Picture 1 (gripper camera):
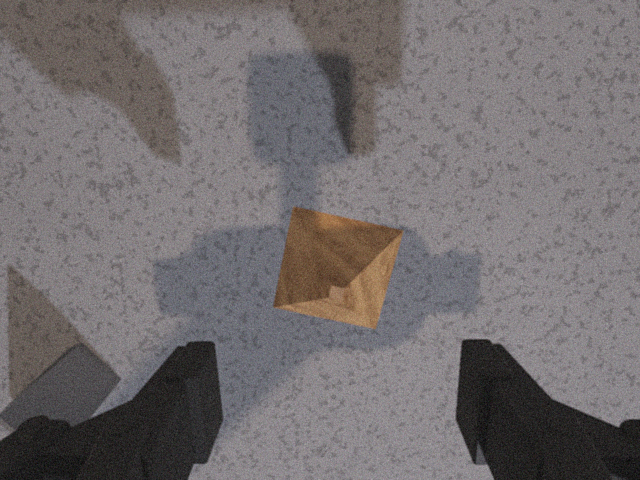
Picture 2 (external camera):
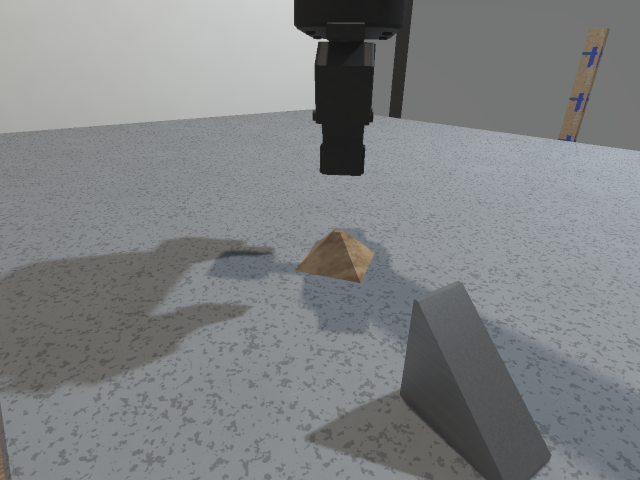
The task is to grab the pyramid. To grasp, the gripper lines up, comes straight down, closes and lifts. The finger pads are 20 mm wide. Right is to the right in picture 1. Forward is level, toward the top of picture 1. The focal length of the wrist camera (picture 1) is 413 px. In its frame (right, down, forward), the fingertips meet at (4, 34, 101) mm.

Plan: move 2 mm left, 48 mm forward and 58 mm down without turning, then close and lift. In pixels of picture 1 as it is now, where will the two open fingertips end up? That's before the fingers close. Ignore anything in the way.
(249, 161) and (417, 157)

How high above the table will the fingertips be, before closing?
14 mm

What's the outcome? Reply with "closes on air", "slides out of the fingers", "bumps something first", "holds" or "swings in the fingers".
closes on air

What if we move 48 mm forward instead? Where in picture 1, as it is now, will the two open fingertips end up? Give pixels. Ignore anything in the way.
(204, 188) and (479, 182)

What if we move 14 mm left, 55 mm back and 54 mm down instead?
(229, 417) and (371, 417)
